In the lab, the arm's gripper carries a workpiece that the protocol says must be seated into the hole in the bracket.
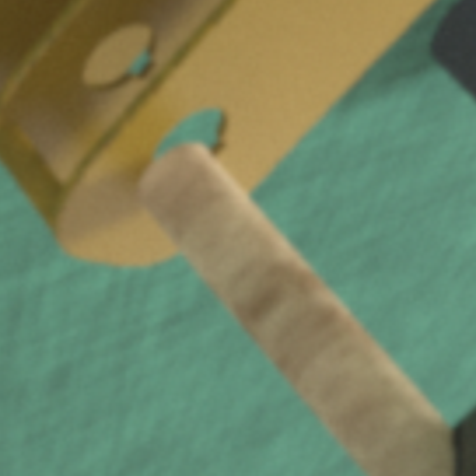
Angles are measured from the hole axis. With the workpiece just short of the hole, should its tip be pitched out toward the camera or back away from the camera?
Out toward the camera

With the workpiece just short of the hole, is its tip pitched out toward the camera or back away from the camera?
Back away from the camera

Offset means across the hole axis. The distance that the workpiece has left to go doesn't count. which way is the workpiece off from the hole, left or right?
left

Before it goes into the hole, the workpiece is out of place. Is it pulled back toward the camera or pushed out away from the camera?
Pushed out

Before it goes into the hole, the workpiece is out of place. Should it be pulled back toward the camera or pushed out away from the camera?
Pulled back

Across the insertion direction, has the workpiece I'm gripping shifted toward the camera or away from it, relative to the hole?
It has shifted away from the camera.
